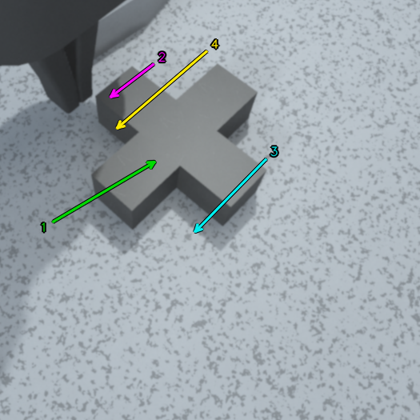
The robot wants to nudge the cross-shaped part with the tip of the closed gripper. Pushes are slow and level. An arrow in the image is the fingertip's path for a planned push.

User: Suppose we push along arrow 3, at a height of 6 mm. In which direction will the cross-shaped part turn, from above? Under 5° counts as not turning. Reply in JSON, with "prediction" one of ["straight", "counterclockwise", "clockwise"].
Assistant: {"prediction": "clockwise"}
